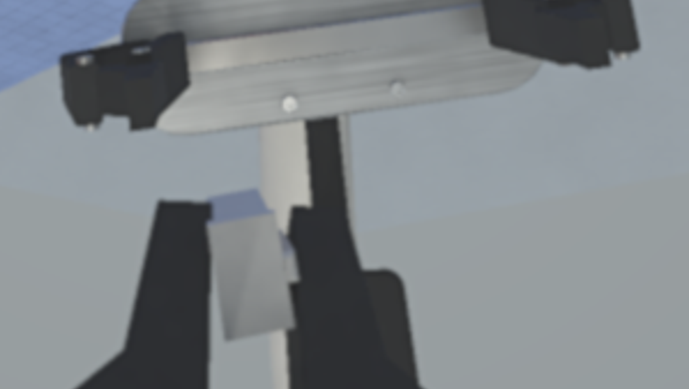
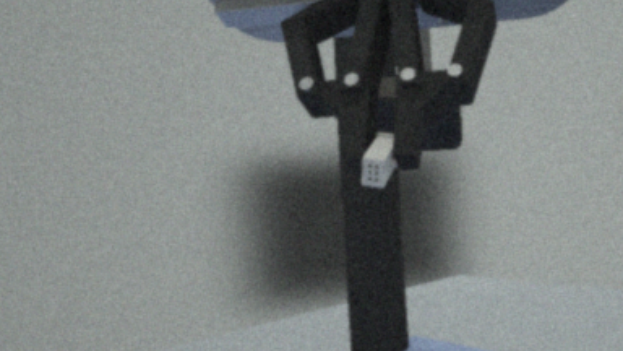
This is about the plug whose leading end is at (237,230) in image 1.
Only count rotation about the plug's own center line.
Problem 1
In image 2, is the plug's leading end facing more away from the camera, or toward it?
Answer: Toward

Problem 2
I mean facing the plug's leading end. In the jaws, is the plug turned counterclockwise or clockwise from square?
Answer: Clockwise

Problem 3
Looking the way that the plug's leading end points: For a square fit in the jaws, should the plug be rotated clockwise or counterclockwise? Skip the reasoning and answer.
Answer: Clockwise

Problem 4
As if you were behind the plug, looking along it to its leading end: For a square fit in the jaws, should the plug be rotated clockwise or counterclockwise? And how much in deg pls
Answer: Clockwise, 12°

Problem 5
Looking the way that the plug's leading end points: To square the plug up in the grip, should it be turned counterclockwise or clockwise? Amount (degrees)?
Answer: Clockwise, 12°
